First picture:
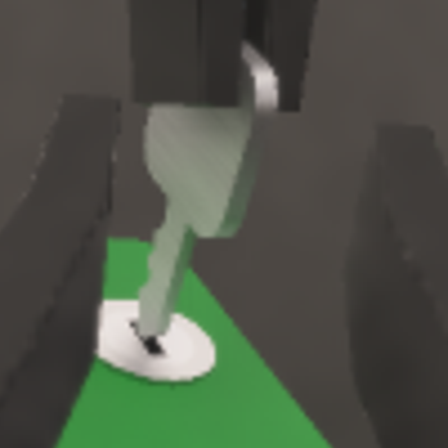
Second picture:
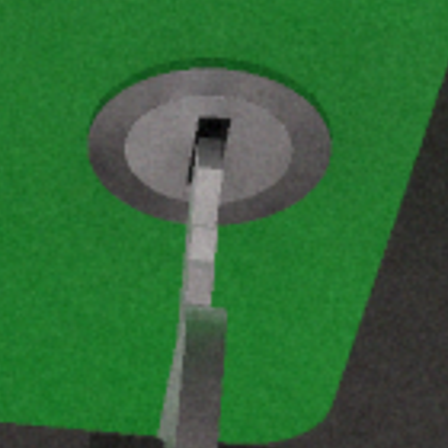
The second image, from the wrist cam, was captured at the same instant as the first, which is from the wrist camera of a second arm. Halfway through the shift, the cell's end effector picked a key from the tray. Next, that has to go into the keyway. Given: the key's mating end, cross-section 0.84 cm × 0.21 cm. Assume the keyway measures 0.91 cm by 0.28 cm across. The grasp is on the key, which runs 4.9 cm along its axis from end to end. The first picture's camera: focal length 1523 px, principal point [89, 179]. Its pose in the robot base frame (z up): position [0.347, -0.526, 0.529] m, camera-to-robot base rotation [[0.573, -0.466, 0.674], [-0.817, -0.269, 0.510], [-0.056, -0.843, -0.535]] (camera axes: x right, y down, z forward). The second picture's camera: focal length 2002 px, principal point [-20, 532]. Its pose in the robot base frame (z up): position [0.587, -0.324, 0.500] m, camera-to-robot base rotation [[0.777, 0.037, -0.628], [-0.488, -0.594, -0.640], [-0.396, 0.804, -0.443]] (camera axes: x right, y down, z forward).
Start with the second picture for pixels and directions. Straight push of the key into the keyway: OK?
Not yet. Move the key 0.7 mm away from the camera. Then guide it straight in.
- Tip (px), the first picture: [145, 334]
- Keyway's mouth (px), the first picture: [146, 338]
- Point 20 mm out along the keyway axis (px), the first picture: [182, 220]
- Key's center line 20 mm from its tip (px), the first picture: [178, 218]
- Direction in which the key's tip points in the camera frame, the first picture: [-0.22, 0.86, 0.45]
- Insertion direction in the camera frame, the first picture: [-0.24, 0.88, 0.42]
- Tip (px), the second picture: [209, 147]
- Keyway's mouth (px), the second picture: [208, 151]
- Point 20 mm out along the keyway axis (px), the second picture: [199, 343]
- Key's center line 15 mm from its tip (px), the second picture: [196, 292]
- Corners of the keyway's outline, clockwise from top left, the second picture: [198, 115], [231, 118], [217, 185], [186, 182]
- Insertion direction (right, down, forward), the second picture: [0.09, -0.88, 0.47]
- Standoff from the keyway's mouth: 0.2 mm
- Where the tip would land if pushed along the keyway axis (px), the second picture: [209, 145]
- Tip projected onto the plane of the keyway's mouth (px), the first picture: [145, 335]
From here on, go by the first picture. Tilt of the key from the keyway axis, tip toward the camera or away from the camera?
Away
